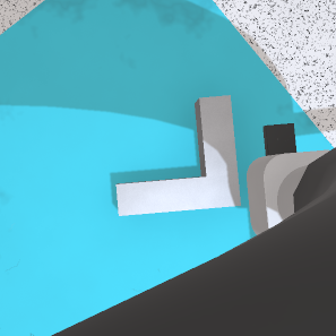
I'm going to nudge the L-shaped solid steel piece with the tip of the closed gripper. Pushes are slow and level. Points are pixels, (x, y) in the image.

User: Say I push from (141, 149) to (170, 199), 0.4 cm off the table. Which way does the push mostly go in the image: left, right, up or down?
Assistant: down

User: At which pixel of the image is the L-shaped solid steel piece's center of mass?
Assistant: (192, 171)

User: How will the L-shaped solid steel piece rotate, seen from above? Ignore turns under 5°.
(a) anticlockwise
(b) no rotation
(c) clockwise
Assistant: a
